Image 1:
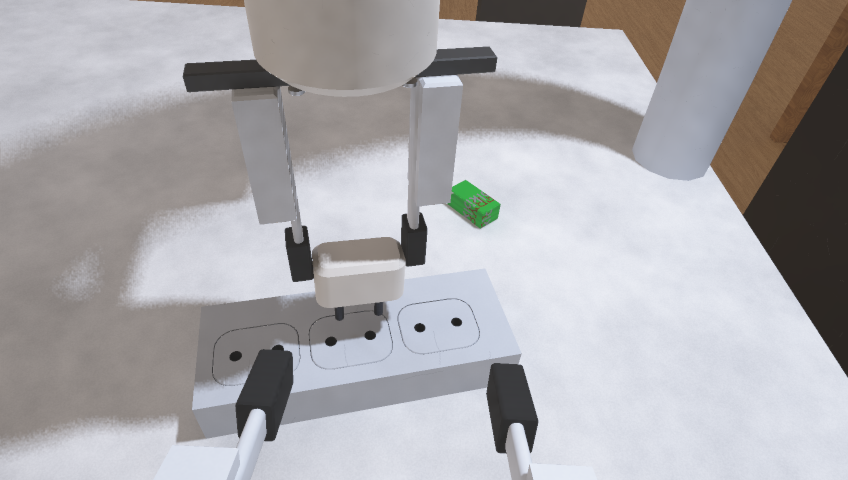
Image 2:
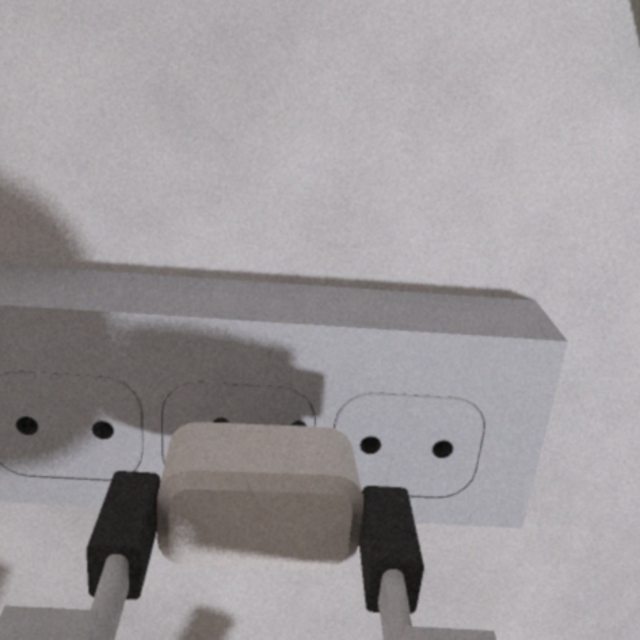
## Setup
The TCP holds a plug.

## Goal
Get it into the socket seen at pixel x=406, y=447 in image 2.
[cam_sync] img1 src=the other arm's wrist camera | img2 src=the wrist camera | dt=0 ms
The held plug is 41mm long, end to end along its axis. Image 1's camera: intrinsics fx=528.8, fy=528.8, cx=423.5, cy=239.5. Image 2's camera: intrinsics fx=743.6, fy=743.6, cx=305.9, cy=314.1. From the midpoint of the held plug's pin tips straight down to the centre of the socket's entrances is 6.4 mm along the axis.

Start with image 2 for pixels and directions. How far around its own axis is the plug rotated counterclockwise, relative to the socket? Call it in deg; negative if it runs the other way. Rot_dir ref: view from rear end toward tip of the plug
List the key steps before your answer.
Across its tip, its midline runs from (212, 423) to (307, 427)
Matched to the socket, that would run from (212, 423) to (307, 427)
So it's rolled about 0°
Answer: 0
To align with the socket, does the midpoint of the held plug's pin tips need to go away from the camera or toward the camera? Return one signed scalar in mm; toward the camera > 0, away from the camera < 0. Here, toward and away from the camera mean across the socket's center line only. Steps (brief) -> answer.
Image 2: tip at (260, 425), socket at (406, 447)
Image 1: tip at (359, 315), socket at (438, 324)
Let g be the gap along the axis, d the offset away from image 2's camera, and s the offset to the right in image 2
s ≈ -36.3 mm
In image 2 it looks -13.2 mm out along the axis: 0.57 g + 0.81 d + 0.13 s = -13.2
In image 1 it looks -0.3 mm out along the axis: 0.61 g - 0.68 d + 0.4 s = -0.3
Solving: g = 6.5 mm, d = -15.1 mm
Answer: -15.1
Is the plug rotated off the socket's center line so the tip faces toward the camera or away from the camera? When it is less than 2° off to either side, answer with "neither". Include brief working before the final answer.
Tip at (260, 425)
30 mm back along its center line: (260, 496)
If it were straight, that would be at (254, 503)
The difference has a component of 6.2 px toward the camera
At about 3.94 px/mm, that's 6.2 / 3.94 = 1.6 mm
Its rear end leans asin(1.6 / 30) = 3° that way, so its tip points away from the camera
Answer: Away
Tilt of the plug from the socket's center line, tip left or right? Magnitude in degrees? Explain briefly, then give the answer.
Tip at (260, 425)
30 mm back along its center line: (260, 496)
If it were straight, that would be at (254, 503)
The difference has a component of 6.3 px right
At about 4.79 px/mm, that's 6.3 / 4.79 = 1.3 mm
Its rear end leans asin(1.3 / 30) = 2° that way, so its tip points left
Answer: 2° left
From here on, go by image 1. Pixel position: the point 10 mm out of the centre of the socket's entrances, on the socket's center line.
(439, 312)
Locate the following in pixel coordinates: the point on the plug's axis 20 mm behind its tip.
(359, 286)
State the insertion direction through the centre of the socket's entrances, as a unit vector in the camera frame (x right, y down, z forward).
[-0.05, 0.72, 0.69]
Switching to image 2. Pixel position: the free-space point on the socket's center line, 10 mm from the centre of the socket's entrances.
(412, 470)
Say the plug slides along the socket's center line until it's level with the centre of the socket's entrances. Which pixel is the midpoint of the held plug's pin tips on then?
(260, 412)
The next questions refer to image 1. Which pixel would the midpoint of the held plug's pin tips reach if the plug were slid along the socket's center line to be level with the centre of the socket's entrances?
(359, 323)
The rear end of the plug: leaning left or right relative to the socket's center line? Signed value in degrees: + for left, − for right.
-1
